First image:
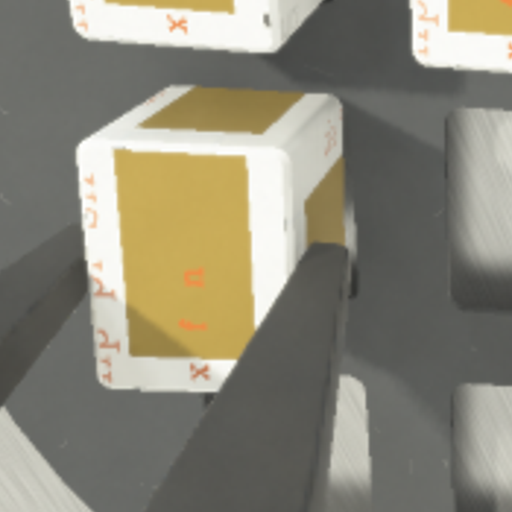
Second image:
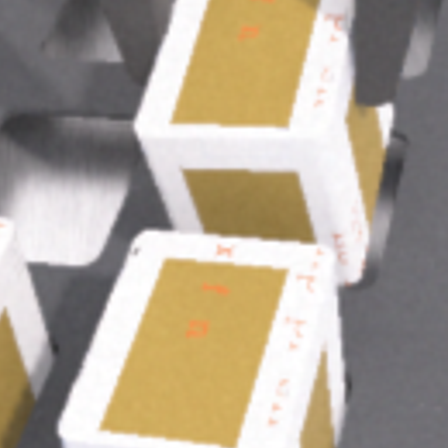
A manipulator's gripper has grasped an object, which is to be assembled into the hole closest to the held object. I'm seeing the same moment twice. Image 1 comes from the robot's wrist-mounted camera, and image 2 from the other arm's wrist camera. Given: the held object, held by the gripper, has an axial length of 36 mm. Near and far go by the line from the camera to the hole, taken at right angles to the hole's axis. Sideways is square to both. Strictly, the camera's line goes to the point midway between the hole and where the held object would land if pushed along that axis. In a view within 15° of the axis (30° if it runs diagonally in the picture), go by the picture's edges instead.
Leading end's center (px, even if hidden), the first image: (259, 198)
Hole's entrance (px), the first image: (263, 199)
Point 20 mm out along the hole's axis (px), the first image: (223, 255)
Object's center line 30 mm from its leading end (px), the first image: (203, 258)
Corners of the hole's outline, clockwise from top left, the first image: (157, 83), (346, 98), (359, 304), (186, 292)
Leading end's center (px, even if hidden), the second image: (294, 192)
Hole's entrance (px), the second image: (303, 201)
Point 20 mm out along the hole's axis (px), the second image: (293, 108)
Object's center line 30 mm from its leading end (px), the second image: (260, 66)
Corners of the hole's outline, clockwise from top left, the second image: (242, 121), (411, 132), (373, 293), (186, 275)
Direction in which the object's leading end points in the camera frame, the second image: [0.22, 0.59, 0.78]
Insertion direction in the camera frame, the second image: [0.12, 0.71, 0.69]
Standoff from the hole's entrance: 3.9 mm
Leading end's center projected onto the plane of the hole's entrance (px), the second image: (296, 209)
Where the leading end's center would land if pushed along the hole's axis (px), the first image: (266, 188)
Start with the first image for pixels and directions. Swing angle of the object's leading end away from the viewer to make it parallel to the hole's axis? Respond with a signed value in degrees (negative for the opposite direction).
-10
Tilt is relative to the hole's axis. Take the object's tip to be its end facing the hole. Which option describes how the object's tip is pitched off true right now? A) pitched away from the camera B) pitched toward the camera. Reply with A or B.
A
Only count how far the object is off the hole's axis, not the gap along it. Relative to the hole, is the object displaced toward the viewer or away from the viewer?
Toward the viewer
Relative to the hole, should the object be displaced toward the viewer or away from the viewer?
Away from the viewer
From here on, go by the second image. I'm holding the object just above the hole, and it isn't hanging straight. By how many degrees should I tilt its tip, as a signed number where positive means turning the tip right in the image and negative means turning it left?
-6°
